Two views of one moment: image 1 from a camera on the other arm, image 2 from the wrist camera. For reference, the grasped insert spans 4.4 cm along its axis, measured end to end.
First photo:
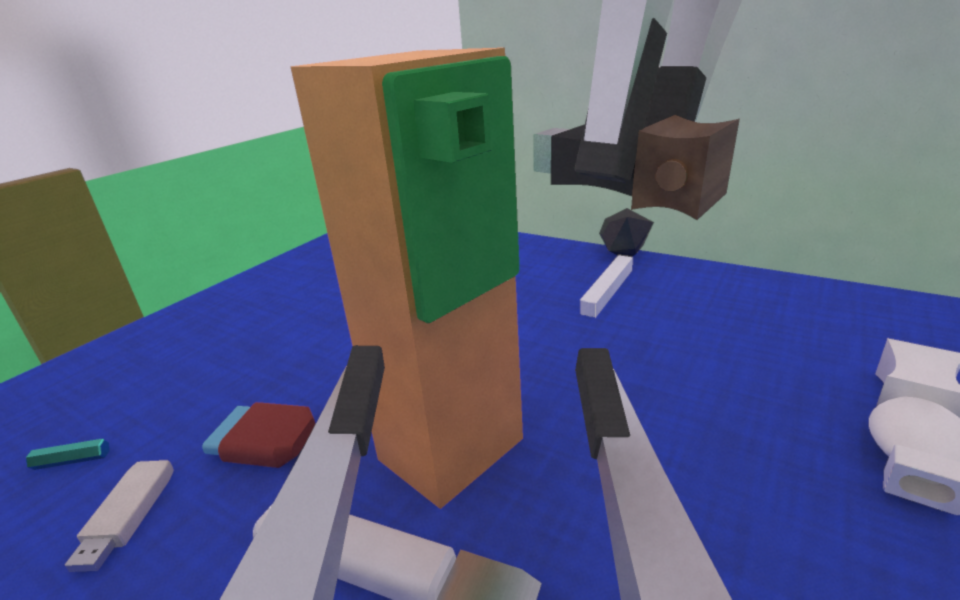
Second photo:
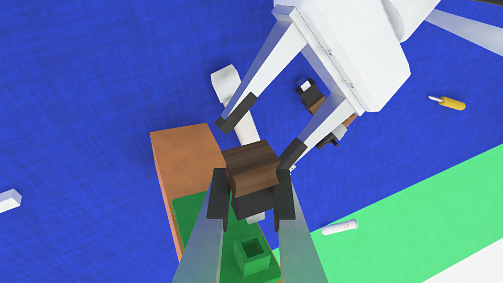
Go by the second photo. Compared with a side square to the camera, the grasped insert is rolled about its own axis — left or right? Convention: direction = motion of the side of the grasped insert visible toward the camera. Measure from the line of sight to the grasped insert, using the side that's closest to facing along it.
right

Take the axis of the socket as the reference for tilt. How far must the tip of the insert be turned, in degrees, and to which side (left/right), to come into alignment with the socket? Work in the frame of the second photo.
6.5 degrees, left

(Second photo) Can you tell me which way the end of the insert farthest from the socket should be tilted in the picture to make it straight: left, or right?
Right

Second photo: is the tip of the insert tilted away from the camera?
yes

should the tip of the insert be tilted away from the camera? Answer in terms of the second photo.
no

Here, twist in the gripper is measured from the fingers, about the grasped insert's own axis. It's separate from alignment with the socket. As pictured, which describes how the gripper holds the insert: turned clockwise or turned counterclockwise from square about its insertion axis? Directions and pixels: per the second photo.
It's held turned counterclockwise from square.

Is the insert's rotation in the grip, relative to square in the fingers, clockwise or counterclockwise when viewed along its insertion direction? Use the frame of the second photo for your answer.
Counterclockwise

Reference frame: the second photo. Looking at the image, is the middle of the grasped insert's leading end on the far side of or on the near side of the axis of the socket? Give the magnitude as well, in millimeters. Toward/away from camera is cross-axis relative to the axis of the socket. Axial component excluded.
3.1 mm to the far side

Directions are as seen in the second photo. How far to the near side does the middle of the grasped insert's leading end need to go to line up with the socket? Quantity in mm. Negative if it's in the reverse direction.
3.1

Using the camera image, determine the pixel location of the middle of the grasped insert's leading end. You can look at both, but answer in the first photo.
(542, 149)

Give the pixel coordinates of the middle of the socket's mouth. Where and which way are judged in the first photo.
(471, 127)

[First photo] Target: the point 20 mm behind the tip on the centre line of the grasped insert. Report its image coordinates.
(615, 156)

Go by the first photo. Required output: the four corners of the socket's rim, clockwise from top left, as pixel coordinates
(456, 111), (482, 105), (485, 143), (459, 150)

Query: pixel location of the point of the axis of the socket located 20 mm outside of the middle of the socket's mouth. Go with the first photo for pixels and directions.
(525, 133)

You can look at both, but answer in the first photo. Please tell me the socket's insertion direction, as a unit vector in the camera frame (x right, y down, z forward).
[-0.72, -0.28, 0.63]

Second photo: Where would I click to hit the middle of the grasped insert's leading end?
(253, 215)

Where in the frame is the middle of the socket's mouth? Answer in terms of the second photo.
(252, 247)

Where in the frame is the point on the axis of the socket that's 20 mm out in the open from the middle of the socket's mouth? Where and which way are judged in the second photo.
(255, 226)

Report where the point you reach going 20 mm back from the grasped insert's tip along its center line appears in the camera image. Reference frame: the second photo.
(252, 191)

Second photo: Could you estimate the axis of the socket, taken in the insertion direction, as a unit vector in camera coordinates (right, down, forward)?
[-0.08, 0.78, 0.62]

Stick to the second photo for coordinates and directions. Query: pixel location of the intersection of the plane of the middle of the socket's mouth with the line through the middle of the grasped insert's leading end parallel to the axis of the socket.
(250, 242)

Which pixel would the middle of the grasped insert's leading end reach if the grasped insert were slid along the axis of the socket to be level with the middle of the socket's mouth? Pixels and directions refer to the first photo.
(472, 140)

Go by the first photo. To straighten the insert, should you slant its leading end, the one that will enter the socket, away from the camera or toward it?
away

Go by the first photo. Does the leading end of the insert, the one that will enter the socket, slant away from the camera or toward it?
toward
